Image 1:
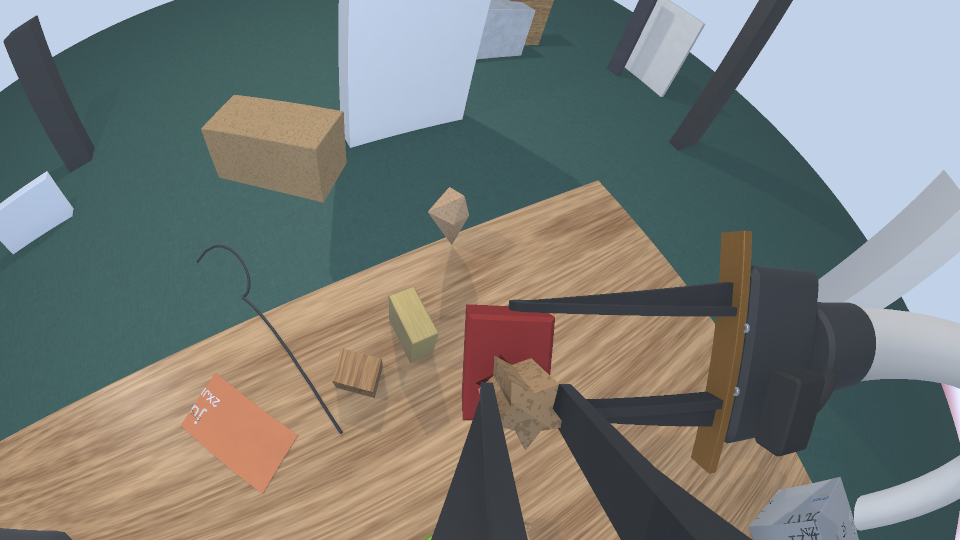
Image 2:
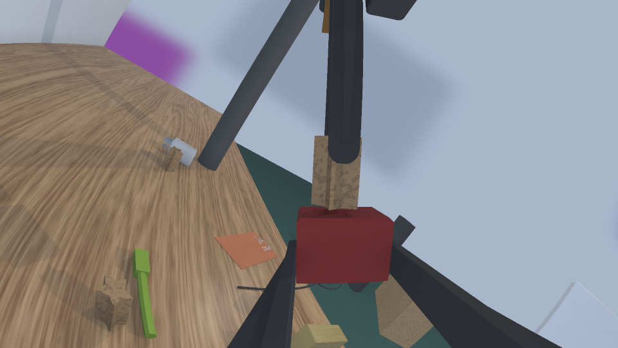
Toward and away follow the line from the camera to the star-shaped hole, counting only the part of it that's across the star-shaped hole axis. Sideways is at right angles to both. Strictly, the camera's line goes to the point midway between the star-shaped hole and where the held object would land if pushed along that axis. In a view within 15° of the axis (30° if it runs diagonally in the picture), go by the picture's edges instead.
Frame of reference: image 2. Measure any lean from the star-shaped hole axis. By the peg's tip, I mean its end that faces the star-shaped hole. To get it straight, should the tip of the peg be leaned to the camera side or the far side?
Lean it 3° to the camera side.
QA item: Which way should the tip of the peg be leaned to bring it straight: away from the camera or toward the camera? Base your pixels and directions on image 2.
The tip should be leaned 3° toward the camera.
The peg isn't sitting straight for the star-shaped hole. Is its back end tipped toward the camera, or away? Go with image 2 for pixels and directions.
Toward
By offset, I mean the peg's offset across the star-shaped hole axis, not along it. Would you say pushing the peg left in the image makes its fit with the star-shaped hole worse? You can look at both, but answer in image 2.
No
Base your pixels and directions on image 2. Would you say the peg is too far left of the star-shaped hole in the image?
No
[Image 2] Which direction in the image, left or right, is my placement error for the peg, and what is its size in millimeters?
Right, 2.0 mm
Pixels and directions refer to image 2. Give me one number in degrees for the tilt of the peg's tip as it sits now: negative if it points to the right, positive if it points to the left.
+2°
